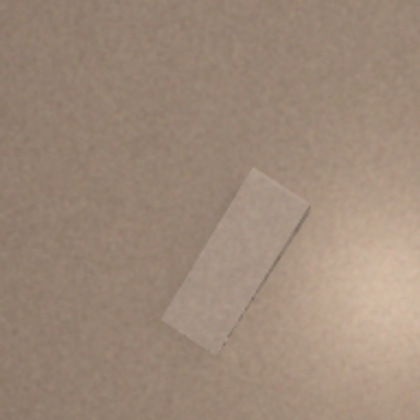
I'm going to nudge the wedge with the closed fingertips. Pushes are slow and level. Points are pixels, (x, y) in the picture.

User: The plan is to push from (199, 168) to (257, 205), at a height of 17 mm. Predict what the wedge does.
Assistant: It slides, and turns clockwise by about 15° (seen from above).
